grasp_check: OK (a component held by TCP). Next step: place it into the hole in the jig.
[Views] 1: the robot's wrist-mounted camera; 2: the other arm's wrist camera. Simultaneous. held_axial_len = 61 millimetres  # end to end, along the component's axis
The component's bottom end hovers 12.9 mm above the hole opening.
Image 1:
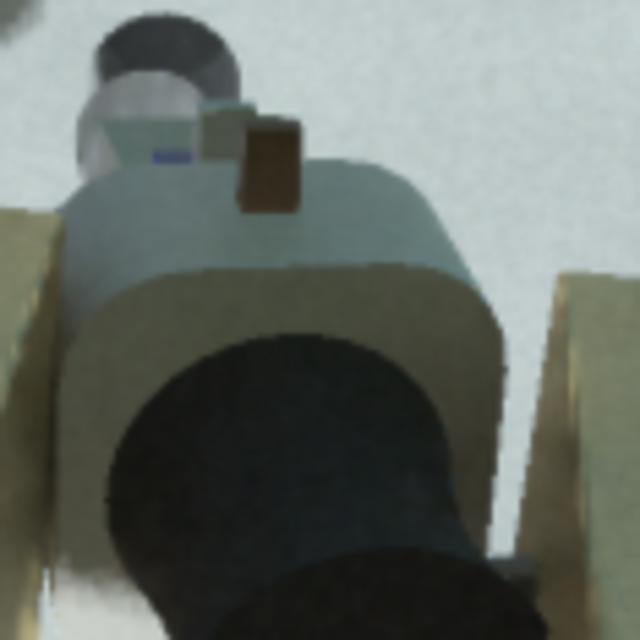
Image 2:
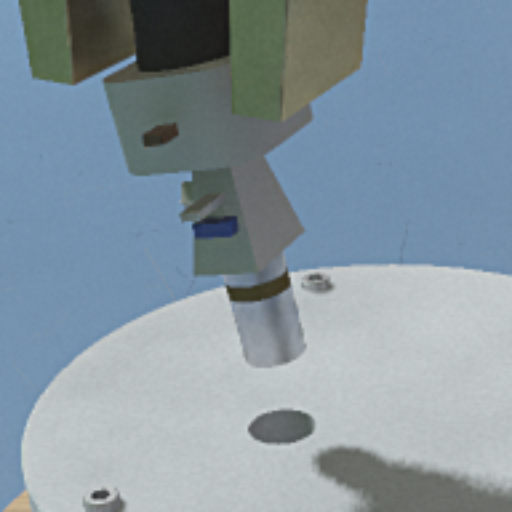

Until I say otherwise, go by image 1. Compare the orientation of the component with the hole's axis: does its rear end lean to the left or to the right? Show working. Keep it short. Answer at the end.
Tip at [144, 136]
50 mm back along its center line: [313, 577]
If it were straight, that would be at [117, 569]
The difference has a component of 197.4 px to the right
At about 23.11 px/mm, that's 197.4 / 23.11 = 8.5 mm
Its rear end leans asin(8.5 / 50) = 10° that way, so its tip points to the left
=> right

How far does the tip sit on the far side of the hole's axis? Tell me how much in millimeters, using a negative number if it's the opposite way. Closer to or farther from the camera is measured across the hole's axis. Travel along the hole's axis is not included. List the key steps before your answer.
Image 1: tip at [144, 136], hole at [164, 86]
Image 2: tip at [276, 354], hole at [282, 426]
Let g be the gap along the axis, d the offset away from image 1's camera, and s the offset to the right in image 1
s ≈ -1.0 mm
In image 1 it looks 3.1 mm out along the axis: 0.35 g + 0.94 d + 0.01 s = 3.1
In image 2 it looks 10.2 mm out along the axis: 0.86 g + 0.45 d + 0.25 s = 10.2
Solving: g = 12.9 mm, d = -1.5 mm
=> -1.5
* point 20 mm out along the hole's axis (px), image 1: [158, 208]
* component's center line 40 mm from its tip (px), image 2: [204, 72]
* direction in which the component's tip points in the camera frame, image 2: [0.21, 0.87, 0.45]
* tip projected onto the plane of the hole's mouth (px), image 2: [283, 433]
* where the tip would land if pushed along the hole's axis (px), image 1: [149, 62]

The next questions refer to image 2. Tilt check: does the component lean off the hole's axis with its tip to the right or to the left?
right
